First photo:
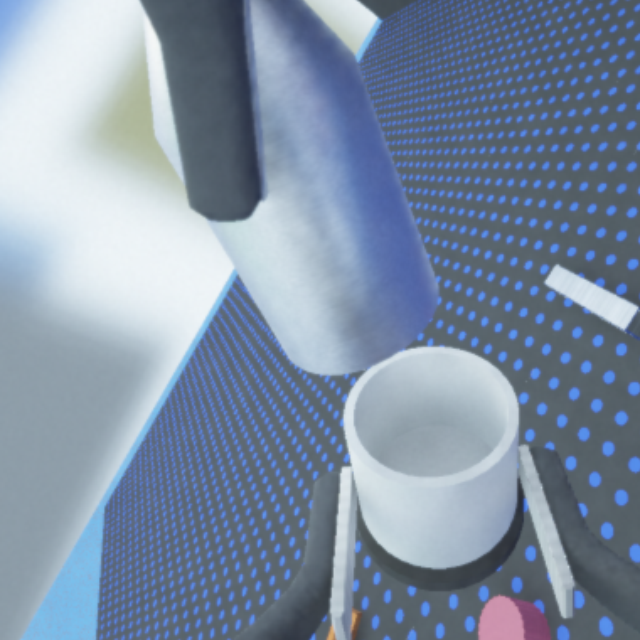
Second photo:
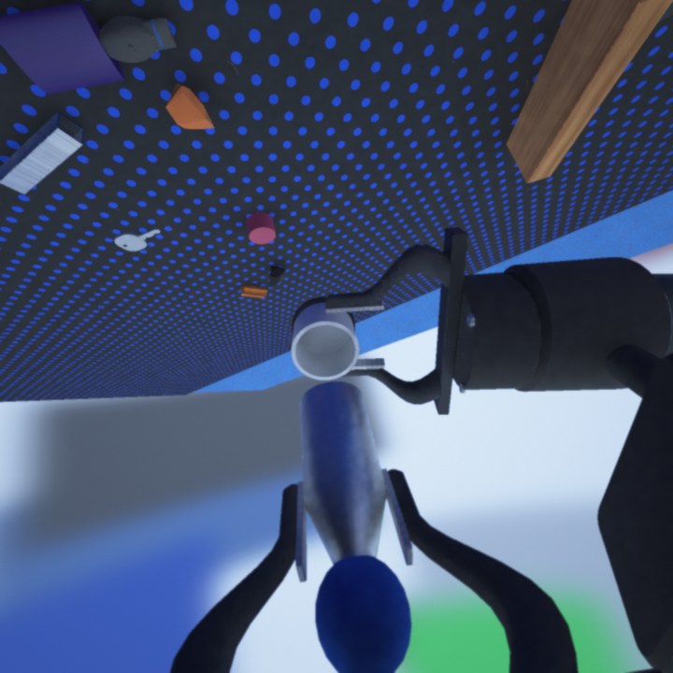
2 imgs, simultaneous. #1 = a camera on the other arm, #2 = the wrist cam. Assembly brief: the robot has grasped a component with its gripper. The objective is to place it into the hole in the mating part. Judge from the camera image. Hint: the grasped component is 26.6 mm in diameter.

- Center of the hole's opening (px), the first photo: (430, 407)
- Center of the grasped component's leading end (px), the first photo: (360, 311)
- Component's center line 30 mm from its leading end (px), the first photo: (284, 150)
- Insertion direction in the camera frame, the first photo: [0.09, 0.87, 0.49]
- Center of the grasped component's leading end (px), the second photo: (331, 401)
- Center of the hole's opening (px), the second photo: (325, 352)
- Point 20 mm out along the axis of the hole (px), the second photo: (327, 376)
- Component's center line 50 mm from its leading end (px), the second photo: (351, 541)
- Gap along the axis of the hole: 24.3 mm
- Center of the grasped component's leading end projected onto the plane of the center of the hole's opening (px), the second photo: (328, 369)
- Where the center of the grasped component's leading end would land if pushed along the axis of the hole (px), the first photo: (377, 415)
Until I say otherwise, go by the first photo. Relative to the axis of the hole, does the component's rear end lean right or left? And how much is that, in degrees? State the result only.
Left, 13°
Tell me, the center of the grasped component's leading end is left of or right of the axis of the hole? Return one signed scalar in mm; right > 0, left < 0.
-9.8
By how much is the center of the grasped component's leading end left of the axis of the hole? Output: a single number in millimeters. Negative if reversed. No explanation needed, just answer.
9.8
